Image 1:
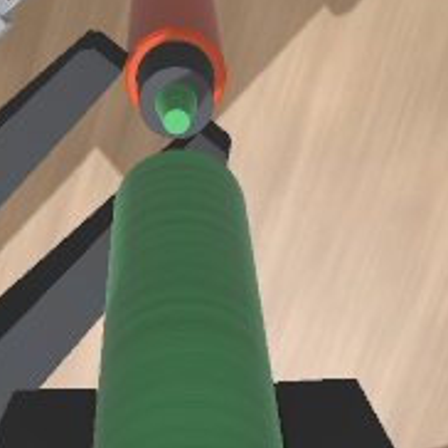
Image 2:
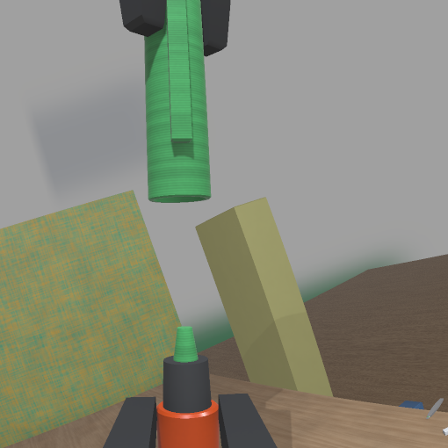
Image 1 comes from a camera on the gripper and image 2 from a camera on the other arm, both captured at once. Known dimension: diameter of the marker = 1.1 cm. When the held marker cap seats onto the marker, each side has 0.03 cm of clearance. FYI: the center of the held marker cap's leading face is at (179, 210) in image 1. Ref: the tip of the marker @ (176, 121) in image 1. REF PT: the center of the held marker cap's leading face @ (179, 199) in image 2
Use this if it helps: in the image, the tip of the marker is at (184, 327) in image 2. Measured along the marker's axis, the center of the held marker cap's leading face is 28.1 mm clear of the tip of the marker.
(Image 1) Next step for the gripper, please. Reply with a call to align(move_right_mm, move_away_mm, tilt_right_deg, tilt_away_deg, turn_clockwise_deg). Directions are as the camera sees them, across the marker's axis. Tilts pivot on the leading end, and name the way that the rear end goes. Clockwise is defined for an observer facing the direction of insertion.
align(0.0, 0.1, 0, 0, 0)
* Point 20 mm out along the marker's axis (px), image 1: (178, 182)
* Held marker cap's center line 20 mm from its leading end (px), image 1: (182, 297)
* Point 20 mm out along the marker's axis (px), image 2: (181, 236)
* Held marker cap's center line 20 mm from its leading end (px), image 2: (176, 111)
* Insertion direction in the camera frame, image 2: [0.04, 1.00, -0.02]
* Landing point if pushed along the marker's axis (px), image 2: (184, 327)
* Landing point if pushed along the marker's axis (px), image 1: (176, 121)
